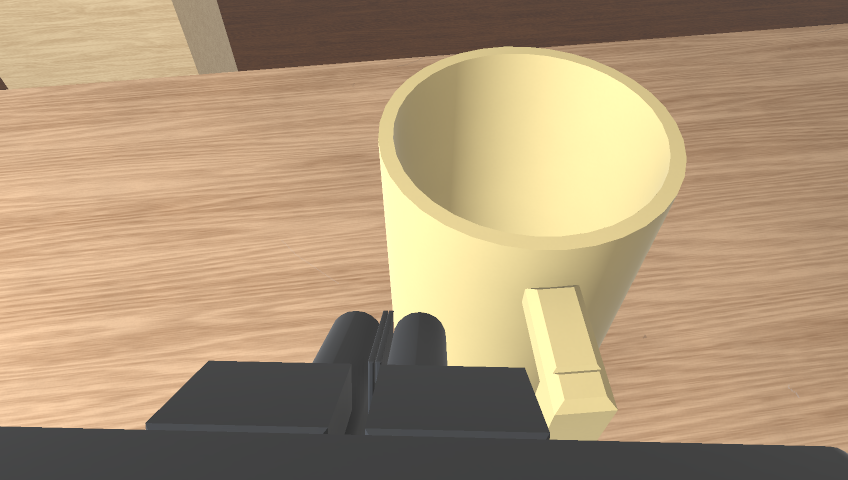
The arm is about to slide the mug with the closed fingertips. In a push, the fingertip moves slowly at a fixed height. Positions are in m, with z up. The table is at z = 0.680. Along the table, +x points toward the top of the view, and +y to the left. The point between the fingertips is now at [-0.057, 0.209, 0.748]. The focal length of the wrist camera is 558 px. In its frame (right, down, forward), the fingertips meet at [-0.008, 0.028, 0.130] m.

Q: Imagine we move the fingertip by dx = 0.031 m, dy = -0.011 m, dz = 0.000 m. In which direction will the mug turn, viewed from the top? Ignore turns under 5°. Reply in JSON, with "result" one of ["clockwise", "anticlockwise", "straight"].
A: {"result": "clockwise"}
